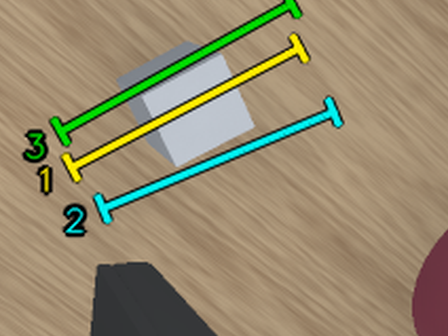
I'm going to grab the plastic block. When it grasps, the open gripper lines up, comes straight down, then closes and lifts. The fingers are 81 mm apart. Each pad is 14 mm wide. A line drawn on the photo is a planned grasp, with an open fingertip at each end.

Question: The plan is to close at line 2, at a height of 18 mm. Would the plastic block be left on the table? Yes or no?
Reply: Yes
